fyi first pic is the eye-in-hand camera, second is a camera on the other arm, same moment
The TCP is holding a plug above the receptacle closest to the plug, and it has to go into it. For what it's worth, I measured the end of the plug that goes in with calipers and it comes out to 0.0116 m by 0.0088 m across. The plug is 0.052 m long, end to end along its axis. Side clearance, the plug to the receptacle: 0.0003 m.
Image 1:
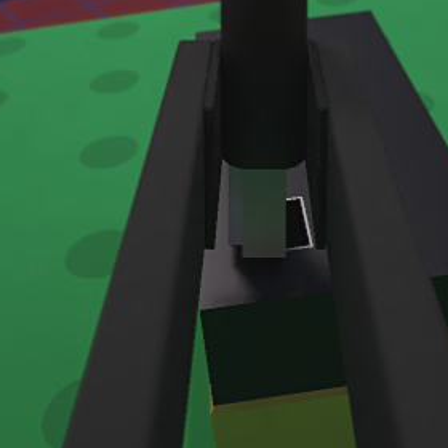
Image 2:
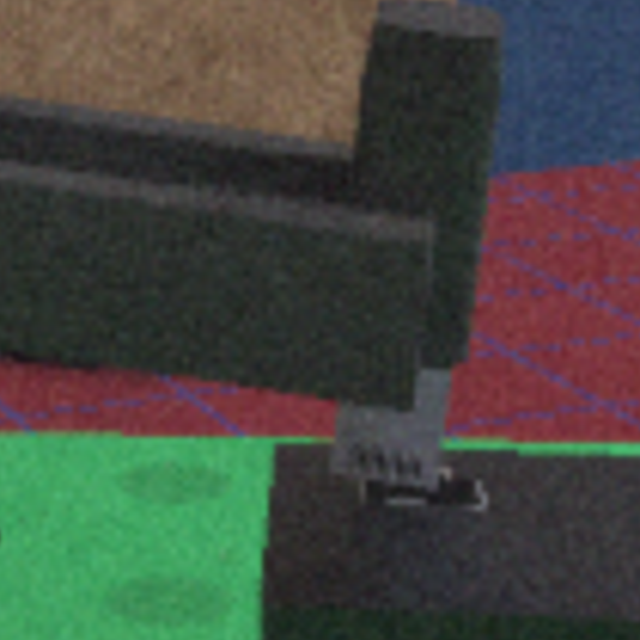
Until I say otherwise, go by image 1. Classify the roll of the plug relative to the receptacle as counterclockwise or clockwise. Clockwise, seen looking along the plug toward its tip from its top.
clockwise
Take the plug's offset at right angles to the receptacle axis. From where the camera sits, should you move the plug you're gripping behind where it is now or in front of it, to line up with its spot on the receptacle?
Behind
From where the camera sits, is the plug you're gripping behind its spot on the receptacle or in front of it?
In front
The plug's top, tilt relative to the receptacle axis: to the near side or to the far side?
far side
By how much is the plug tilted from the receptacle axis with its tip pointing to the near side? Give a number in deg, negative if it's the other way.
6
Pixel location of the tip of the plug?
[263, 237]
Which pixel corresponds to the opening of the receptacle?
[283, 224]
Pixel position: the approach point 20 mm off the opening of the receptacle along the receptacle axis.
[271, 115]
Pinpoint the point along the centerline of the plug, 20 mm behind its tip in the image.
[263, 118]
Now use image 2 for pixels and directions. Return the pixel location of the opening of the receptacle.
[422, 491]
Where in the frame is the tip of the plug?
[385, 469]
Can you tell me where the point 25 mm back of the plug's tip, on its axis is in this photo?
[411, 255]
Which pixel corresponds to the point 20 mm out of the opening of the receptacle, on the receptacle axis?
[424, 310]
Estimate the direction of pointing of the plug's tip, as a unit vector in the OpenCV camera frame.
[-0.08, 0.96, 0.26]
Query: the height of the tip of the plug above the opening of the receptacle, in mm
1.0 mm
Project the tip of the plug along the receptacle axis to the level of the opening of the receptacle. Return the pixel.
[385, 478]
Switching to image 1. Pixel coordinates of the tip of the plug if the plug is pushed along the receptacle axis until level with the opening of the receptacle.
[264, 242]
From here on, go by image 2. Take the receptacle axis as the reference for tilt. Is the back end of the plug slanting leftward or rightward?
It slants rightward.
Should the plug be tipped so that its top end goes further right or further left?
left
